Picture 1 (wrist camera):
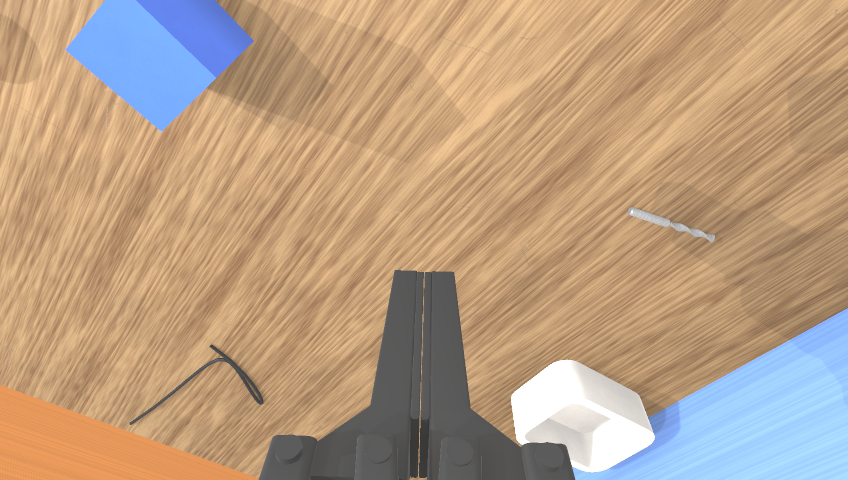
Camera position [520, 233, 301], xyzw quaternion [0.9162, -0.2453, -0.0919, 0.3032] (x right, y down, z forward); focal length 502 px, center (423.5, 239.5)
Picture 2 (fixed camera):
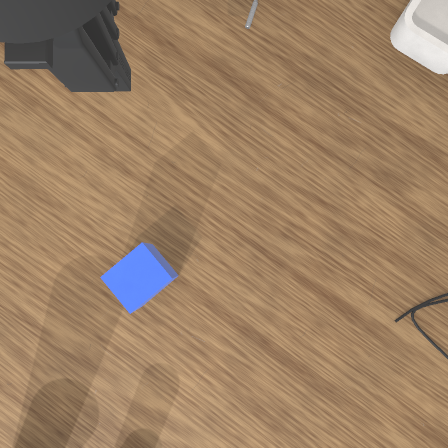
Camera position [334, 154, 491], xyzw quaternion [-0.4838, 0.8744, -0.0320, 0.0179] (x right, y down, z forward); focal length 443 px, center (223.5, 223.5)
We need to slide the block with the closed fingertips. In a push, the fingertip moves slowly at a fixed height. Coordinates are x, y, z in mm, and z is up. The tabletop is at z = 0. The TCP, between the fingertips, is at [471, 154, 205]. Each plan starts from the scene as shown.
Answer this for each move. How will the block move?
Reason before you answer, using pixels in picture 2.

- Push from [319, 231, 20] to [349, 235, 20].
Center of mass: [142, 276]
Path: [169, 306] to [151, 285]
The line of the push goes through the center of mass.
That leaves almost no lever to turn it.
Answer: It slides along with almost no turn.

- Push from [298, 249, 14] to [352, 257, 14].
Center of mass: [142, 276]
Path: [166, 333] to [133, 293]
Looking along the push, its line passes 21 mm left of the center of mass.
Pushing on the left turns it clockwise.
Answer: It slides, and turns clockwise by about 45° (seen from above).

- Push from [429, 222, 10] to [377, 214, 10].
Center of mass: [142, 276]
Path: [125, 215] to [155, 252]
Looking along the push, its line passes 24 mm left of the center of mass.
Pushing on the left turns it clockwise.
Answer: It slides, and turns clockwise by about 45° (seen from above).
